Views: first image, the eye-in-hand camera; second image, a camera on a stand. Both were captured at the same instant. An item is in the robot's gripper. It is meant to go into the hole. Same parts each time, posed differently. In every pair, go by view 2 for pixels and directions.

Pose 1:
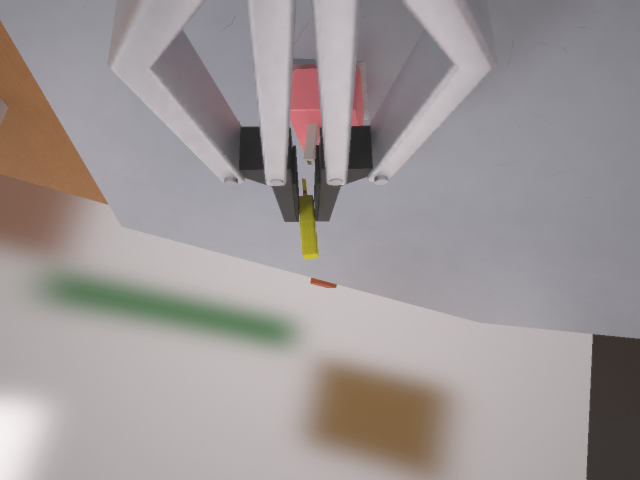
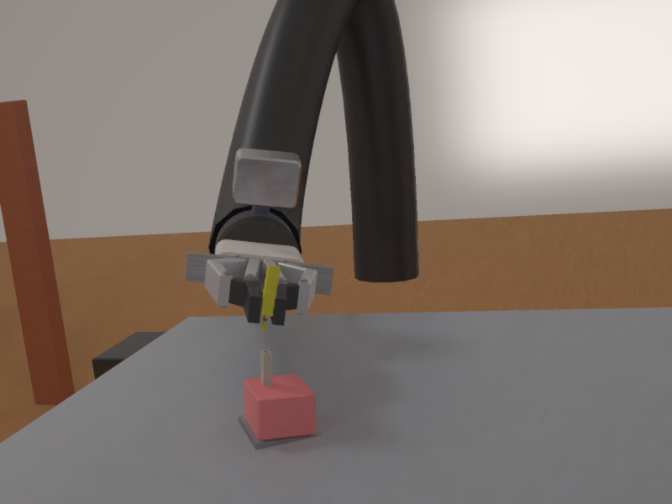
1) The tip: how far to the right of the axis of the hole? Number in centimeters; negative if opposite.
-0.15
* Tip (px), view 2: [263, 331]
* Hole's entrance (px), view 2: [265, 351]

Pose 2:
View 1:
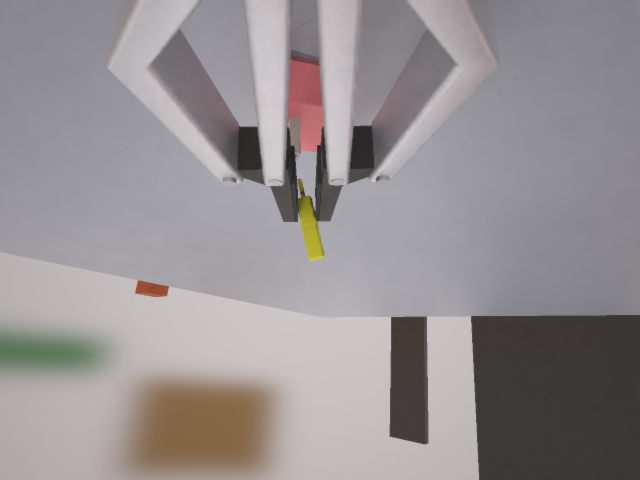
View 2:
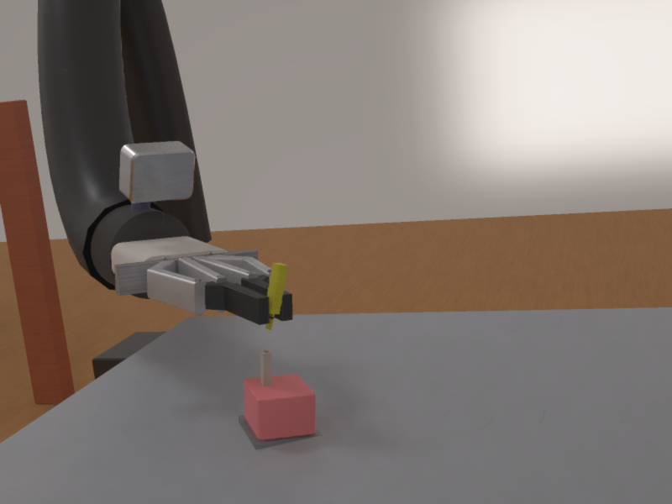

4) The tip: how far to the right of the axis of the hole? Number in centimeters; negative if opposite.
0.19
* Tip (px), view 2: [268, 329]
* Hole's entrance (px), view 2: [265, 351]

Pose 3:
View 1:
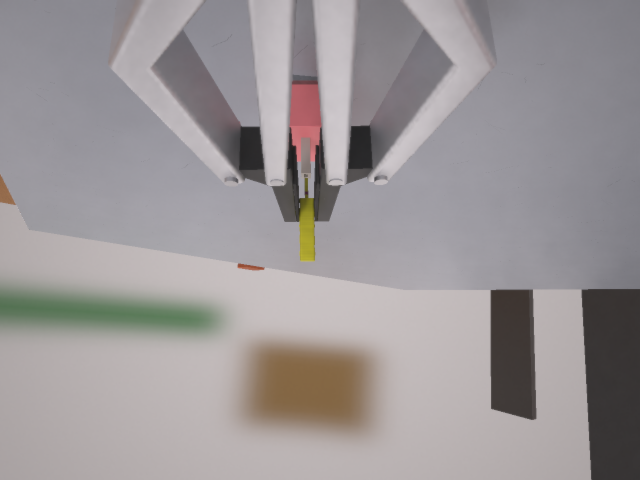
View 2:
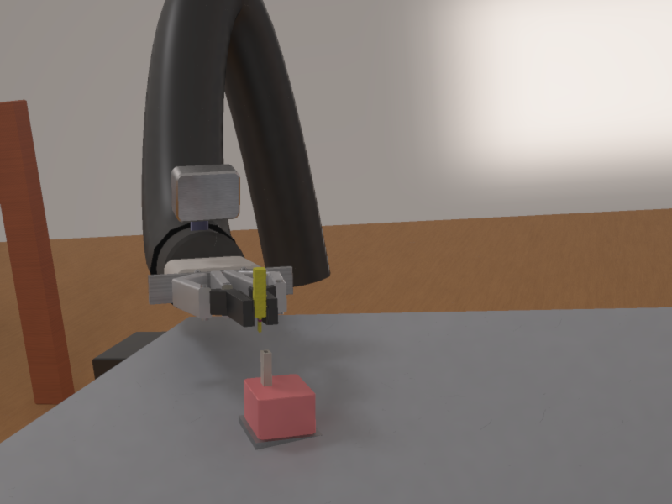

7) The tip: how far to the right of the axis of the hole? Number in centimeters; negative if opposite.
-0.36
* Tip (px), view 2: [259, 331]
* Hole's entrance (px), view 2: [265, 351]

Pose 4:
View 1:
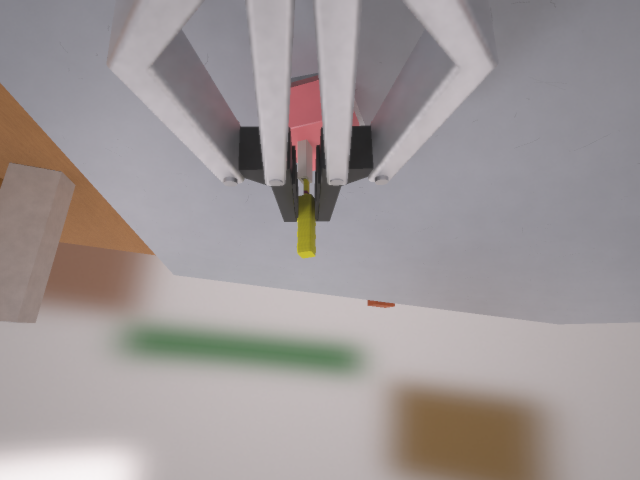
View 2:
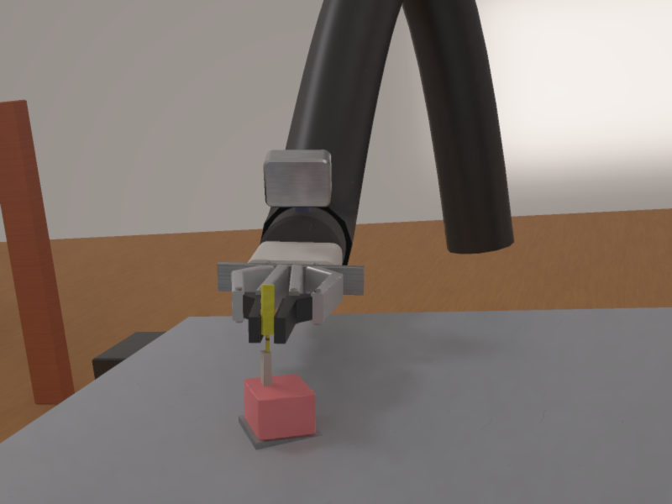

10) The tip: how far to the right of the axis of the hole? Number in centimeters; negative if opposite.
0.09
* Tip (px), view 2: [267, 351]
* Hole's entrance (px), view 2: [265, 351]
